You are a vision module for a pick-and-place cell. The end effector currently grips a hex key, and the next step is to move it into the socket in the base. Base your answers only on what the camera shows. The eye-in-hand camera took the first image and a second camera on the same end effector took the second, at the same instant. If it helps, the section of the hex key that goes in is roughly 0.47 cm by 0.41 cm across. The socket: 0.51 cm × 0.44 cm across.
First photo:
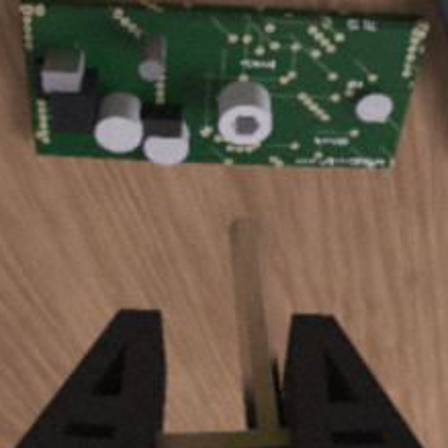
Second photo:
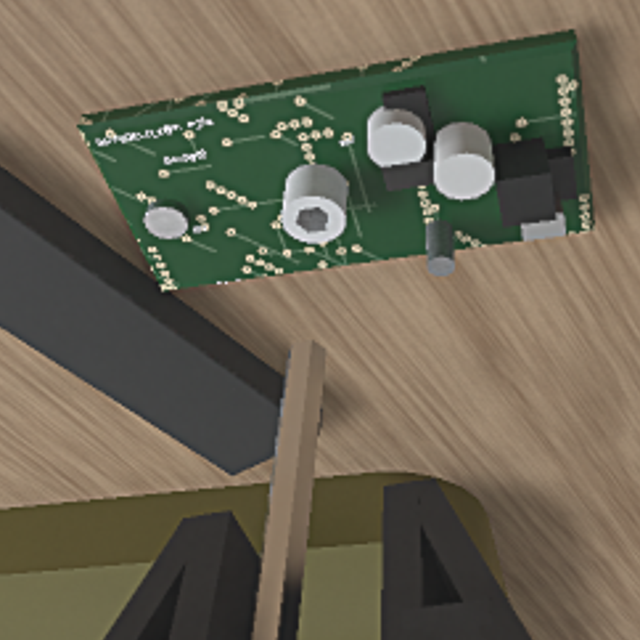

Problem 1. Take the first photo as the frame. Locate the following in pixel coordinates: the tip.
[244, 225]

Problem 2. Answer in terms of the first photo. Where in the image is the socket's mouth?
[245, 125]

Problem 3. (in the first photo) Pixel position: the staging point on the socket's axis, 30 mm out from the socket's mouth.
[252, 268]

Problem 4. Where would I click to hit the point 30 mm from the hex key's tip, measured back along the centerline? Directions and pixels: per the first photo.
[263, 402]

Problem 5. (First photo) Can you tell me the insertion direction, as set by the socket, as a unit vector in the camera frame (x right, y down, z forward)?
[-0.04, -0.56, 0.82]

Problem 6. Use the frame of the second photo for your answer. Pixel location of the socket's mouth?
[313, 220]

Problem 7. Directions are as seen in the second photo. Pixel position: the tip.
[307, 349]

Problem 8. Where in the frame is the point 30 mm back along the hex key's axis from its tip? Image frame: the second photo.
[275, 620]

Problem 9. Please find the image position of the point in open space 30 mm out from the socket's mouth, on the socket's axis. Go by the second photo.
[295, 409]

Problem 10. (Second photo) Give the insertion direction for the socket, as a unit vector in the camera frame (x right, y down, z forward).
[0.03, -0.63, 0.78]

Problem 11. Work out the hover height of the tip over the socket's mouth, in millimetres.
22 mm

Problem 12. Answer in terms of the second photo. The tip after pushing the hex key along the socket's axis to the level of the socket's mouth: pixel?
[319, 219]

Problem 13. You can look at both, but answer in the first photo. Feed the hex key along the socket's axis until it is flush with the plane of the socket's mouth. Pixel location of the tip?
[240, 125]

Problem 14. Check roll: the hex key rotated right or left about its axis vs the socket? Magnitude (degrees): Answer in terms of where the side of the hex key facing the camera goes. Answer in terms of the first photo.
Left, 3°

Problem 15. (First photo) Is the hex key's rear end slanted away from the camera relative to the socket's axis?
No

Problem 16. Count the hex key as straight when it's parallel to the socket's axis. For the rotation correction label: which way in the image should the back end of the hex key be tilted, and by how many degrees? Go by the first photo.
Left, 3°

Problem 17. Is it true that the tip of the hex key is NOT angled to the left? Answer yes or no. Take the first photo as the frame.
no

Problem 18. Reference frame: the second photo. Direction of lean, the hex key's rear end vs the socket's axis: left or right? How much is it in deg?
Left, 1°

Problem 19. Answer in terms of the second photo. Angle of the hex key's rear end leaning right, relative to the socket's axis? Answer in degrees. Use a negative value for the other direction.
-1

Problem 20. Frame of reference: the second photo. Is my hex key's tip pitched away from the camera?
No.

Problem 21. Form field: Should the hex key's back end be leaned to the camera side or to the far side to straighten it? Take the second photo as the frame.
The back end should be leaned 3° to the camera side.
